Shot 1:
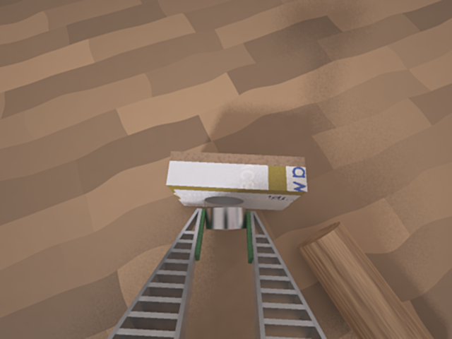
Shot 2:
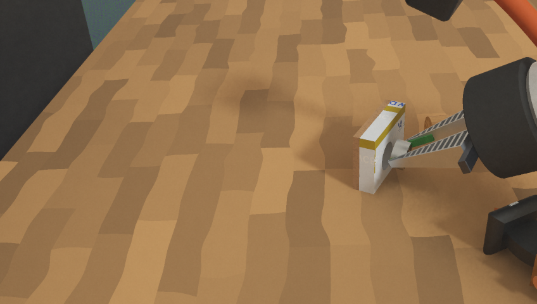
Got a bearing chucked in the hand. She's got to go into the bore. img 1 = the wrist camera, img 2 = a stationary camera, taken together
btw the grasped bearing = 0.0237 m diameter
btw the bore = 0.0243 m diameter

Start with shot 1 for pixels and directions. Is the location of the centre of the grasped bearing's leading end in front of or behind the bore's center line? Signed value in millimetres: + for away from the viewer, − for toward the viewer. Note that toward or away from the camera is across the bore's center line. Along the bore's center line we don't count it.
-3.9

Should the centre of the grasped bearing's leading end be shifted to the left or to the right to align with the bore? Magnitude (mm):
left, 1.1 mm

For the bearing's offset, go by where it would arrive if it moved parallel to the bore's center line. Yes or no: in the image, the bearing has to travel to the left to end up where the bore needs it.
Yes

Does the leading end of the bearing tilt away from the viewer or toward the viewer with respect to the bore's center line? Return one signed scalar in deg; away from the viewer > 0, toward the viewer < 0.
-8
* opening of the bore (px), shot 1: (224,201)
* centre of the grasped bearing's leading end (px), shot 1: (225,208)
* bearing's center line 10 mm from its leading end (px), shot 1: (225,226)
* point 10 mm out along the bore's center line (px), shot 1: (223,217)
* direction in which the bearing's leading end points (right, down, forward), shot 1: [-0.02, -0.97, 0.23]
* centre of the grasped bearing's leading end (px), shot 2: (394,152)
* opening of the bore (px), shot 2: (387,155)
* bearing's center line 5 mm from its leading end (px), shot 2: (399,154)
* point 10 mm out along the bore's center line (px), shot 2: (398,158)
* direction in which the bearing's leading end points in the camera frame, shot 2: [-0.89, -0.29, 0.35]
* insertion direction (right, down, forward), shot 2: [-0.86, -0.21, 0.47]
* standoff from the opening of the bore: 5.3 mm
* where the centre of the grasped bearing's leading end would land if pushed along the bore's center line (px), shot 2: (387,151)
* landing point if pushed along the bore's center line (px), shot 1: (226,199)

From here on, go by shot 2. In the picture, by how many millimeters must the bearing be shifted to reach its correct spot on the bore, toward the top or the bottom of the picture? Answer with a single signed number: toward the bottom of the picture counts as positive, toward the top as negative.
+3.9 mm

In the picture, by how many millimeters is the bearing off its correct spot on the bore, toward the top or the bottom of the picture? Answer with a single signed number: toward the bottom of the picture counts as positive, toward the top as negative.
-3.9 mm
